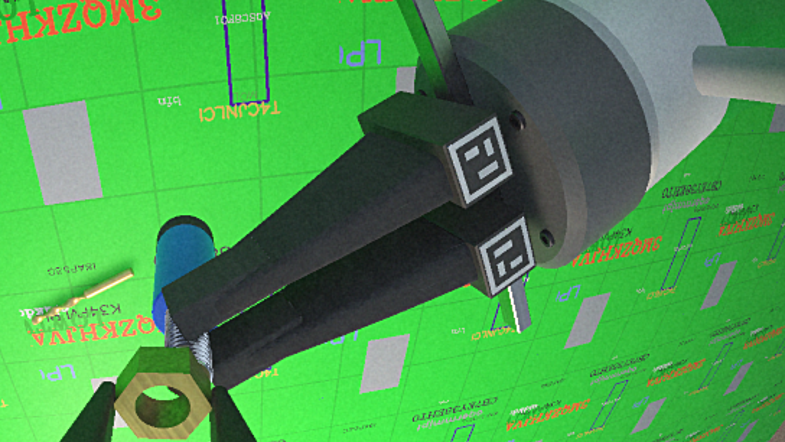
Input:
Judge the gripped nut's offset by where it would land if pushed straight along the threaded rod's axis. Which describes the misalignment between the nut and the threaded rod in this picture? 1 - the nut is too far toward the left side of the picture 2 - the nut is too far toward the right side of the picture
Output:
1

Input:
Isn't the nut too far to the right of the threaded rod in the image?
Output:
No

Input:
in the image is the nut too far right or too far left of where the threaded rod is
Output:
too far left
